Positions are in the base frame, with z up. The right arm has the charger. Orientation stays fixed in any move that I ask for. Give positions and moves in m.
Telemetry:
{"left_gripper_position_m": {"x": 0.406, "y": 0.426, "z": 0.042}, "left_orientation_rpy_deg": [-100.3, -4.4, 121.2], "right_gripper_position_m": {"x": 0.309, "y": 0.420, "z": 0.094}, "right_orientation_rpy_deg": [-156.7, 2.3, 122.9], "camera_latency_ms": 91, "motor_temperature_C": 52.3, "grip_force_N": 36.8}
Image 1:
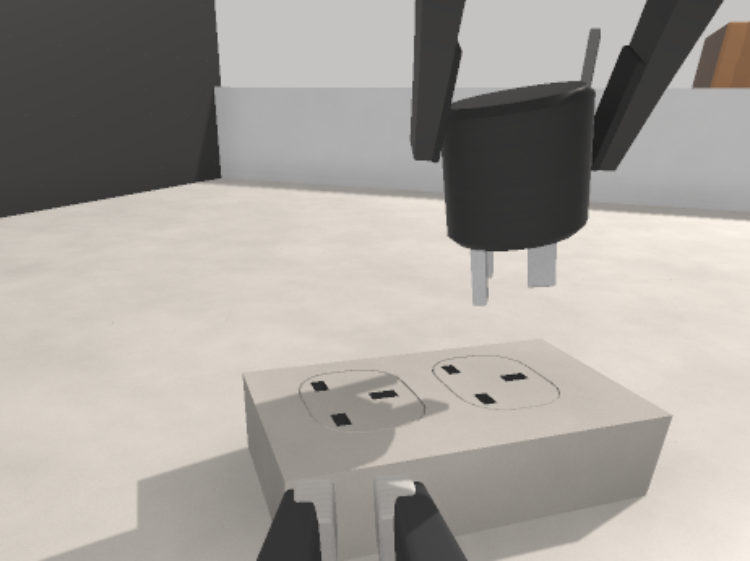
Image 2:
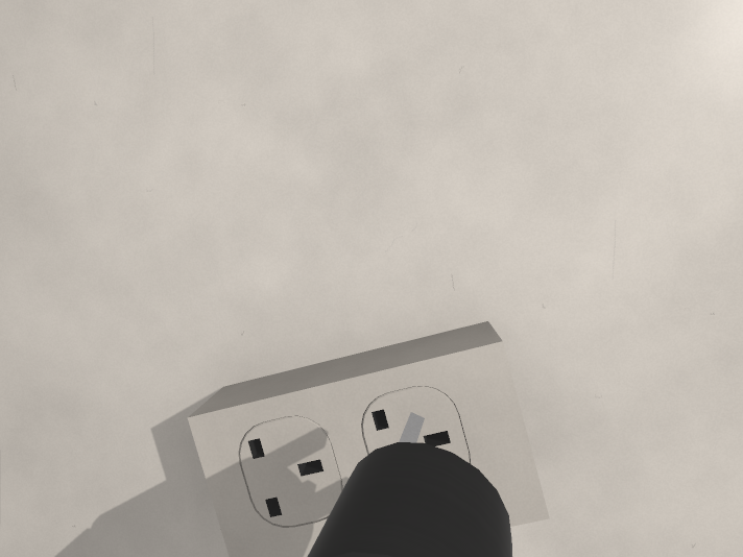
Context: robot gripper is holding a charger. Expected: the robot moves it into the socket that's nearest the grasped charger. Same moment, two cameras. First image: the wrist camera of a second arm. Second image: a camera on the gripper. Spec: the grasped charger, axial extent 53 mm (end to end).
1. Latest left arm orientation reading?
[-100.3, -4.4, 121.2]
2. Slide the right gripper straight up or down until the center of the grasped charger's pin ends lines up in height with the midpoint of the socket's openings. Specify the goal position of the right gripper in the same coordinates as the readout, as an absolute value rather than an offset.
{"x": 0.309, "y": 0.420, "z": 0.066}
